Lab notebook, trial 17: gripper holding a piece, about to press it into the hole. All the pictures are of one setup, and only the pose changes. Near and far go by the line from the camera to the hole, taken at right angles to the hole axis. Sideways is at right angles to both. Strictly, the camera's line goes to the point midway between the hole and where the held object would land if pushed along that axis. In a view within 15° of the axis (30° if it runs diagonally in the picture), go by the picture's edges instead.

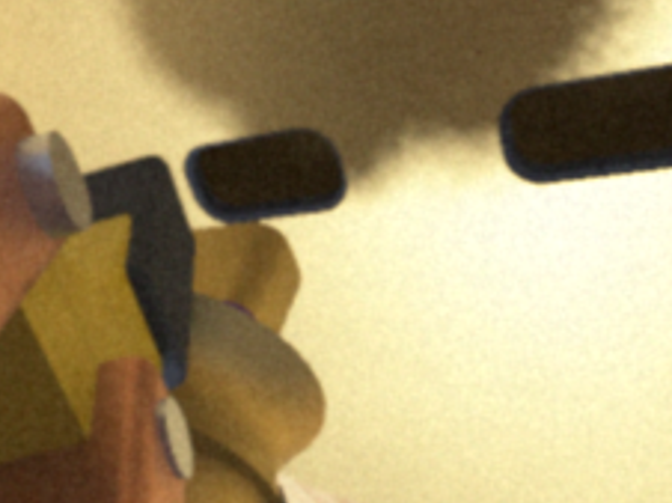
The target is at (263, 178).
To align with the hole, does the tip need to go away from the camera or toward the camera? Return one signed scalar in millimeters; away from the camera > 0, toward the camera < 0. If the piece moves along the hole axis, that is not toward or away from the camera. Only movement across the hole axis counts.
6.7
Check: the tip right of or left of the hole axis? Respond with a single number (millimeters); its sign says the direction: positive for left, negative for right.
-0.4
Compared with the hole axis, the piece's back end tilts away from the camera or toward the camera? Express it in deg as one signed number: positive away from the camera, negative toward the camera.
4.0
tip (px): (215, 260)
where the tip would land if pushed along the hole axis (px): (286, 147)
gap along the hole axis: 27.4 mm

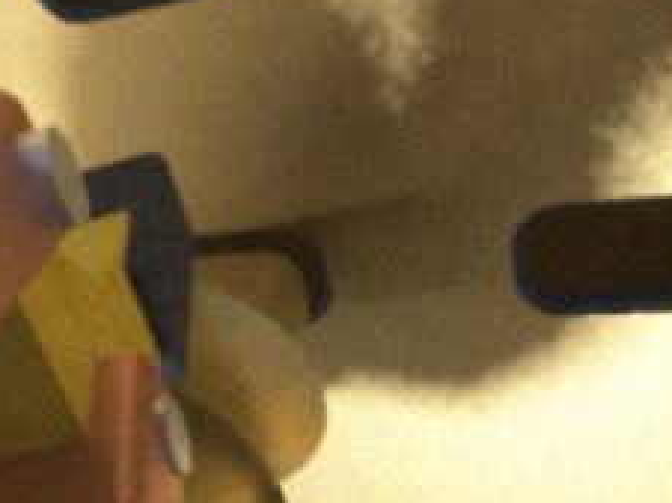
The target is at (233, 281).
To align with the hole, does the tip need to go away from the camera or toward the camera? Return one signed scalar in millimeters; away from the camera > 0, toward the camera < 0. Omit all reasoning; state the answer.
0.4
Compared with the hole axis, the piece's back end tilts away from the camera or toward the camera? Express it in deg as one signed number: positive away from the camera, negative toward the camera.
0.0
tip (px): (225, 291)
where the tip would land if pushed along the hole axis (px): (234, 279)
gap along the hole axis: 2.7 mm

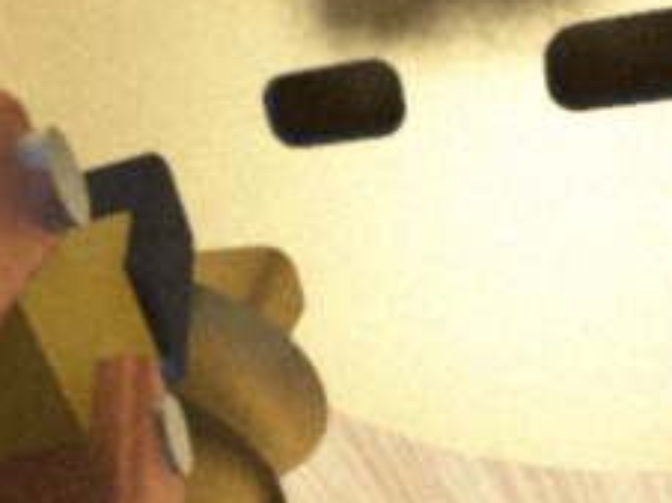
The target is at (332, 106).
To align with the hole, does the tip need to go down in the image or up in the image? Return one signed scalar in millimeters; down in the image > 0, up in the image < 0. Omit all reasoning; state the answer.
0.6
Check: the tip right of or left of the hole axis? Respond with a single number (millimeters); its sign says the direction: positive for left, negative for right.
-2.3
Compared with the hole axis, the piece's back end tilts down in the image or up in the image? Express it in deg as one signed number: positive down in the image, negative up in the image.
1.6
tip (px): (220, 283)
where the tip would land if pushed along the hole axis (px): (346, 104)
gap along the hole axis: 55.6 mm

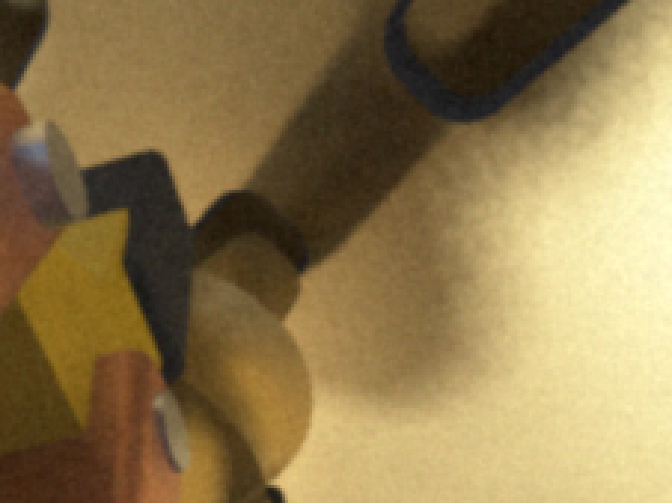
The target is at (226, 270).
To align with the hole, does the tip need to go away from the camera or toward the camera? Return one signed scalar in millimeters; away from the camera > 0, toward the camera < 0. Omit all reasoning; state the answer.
-0.3
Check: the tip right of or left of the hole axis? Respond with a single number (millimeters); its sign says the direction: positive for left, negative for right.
-2.2
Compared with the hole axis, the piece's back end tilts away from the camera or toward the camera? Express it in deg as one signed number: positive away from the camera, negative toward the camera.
-5.0
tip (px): (227, 297)
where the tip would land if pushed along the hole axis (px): (239, 282)
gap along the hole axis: 3.2 mm

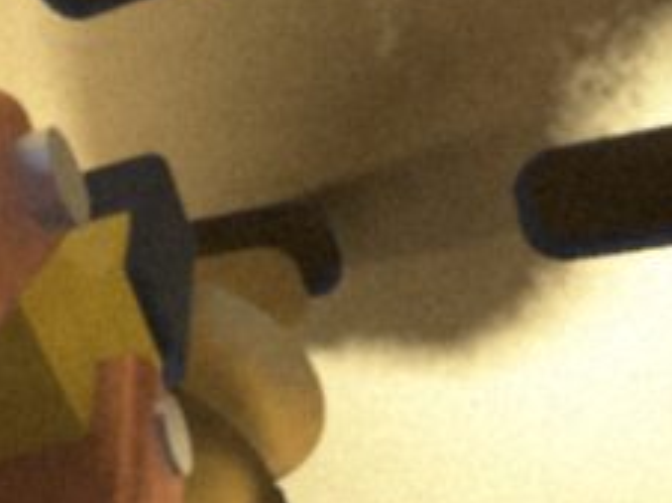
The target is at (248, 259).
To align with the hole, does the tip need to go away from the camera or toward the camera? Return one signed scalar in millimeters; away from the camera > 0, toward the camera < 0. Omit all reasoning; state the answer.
-0.1
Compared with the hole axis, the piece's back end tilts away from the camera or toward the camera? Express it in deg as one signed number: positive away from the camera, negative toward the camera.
0.2
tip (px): (225, 291)
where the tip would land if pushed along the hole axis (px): (248, 260)
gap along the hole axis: 7.6 mm

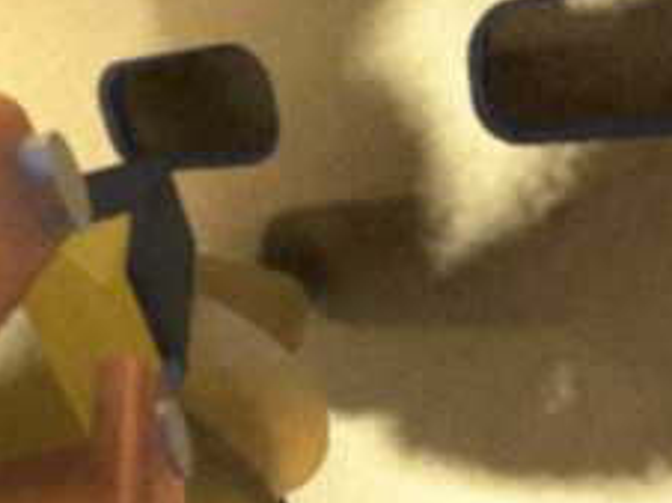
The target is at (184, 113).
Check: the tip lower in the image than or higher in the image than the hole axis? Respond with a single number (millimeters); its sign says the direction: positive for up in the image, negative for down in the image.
-20.1
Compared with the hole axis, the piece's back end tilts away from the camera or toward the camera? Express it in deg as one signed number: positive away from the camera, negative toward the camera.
-3.8
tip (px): (226, 293)
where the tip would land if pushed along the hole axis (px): (245, 277)
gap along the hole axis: 4.7 mm

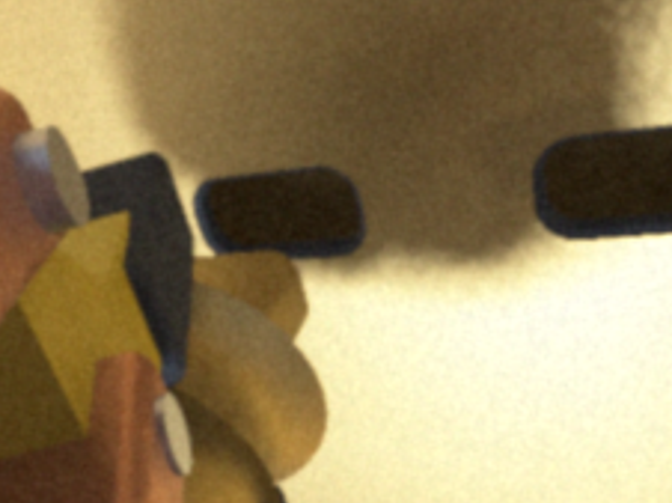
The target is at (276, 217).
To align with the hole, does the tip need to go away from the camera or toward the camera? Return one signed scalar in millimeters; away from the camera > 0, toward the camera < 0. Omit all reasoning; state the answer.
0.0
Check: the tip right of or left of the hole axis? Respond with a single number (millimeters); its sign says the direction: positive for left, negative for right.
0.0
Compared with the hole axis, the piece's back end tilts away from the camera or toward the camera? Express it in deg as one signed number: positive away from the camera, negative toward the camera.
0.0
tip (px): (225, 290)
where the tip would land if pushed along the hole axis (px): (276, 217)
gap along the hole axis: 18.6 mm
